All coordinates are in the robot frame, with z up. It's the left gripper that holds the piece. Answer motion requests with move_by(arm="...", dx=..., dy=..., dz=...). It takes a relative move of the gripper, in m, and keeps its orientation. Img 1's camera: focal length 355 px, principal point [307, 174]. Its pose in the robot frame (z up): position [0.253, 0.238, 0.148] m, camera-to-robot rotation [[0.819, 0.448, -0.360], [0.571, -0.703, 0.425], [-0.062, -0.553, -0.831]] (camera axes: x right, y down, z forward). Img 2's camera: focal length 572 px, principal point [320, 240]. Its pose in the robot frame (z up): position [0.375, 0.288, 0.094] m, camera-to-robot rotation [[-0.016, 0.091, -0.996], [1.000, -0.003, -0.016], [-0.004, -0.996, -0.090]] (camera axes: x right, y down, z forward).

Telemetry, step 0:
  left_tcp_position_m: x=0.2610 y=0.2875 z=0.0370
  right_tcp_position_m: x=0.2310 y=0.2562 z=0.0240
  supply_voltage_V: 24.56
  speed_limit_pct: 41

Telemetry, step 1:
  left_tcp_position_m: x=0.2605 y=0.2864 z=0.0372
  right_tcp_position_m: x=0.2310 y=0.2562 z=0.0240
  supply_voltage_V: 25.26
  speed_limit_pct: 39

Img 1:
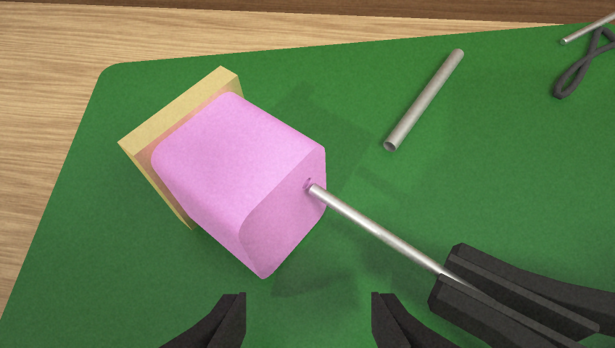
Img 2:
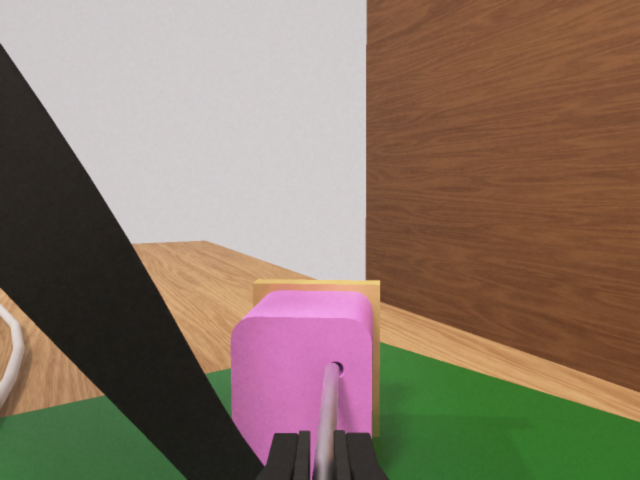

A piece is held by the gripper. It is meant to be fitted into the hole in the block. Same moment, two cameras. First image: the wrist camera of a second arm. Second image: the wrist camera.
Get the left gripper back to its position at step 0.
move_by(arm="left", dx=0.0005, dy=0.0011, dz=-0.0002)
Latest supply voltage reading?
25.26 V
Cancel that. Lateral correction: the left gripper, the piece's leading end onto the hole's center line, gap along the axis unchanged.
move_by(arm="left", dx=0.0001, dy=0.0009, dz=-0.0011)
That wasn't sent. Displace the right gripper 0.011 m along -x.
move_by(arm="right", dx=-0.0110, dy=0.0000, dz=0.0000)
